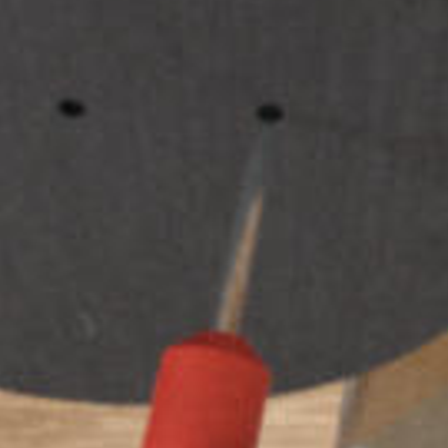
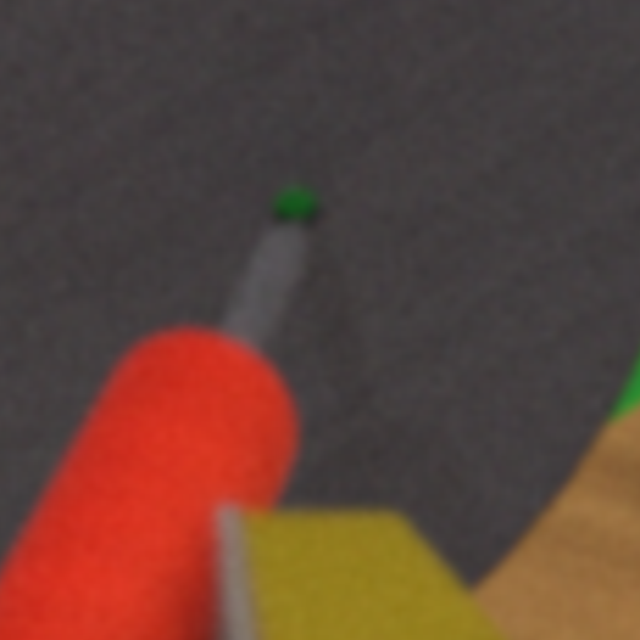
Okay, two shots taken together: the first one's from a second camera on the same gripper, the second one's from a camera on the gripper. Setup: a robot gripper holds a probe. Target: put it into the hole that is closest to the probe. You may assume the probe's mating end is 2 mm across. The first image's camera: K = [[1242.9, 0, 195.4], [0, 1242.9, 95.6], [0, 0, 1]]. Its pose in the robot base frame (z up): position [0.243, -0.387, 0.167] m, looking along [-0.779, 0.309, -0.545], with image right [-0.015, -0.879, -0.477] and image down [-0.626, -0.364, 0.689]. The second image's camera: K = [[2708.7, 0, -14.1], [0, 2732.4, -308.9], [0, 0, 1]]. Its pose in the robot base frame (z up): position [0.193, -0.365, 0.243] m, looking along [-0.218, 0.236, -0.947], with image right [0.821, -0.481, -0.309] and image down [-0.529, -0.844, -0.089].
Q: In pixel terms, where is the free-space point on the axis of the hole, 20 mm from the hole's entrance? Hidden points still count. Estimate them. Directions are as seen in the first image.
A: [258, 333]

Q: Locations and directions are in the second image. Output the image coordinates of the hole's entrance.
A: [296, 210]

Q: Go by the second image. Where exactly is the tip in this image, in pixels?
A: [298, 221]

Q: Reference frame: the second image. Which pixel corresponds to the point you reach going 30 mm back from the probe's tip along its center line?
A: [139, 546]

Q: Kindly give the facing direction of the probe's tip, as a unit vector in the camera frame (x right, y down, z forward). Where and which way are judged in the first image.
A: [0.22, -0.86, 0.46]

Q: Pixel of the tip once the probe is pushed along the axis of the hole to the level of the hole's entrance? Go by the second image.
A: [297, 210]

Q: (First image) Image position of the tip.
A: [269, 124]

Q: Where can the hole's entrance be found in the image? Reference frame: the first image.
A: [269, 113]

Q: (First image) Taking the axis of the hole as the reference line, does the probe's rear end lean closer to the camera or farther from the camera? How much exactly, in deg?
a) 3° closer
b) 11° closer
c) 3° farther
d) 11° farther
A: d

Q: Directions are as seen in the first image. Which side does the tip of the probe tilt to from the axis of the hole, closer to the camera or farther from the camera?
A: closer

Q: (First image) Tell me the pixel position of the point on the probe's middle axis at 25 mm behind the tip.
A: [202, 432]

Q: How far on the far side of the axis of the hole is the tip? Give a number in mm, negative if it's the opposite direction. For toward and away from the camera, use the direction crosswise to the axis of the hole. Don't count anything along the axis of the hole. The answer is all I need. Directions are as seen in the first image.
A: 0

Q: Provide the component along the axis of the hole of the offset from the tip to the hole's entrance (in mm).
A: 1 mm

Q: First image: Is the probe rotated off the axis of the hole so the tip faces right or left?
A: right

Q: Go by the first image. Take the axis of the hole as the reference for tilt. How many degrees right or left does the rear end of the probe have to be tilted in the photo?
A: 8° right.

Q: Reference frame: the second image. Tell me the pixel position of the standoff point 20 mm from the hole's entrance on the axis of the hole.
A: [316, 420]

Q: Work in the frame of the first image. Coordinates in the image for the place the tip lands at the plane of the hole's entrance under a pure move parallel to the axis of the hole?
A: [270, 113]

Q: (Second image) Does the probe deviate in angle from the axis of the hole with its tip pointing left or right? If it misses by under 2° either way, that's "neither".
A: right

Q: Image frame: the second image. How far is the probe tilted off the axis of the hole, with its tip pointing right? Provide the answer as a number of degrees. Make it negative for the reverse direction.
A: 14

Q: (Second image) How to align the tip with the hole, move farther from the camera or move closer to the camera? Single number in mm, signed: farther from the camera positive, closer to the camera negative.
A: 0
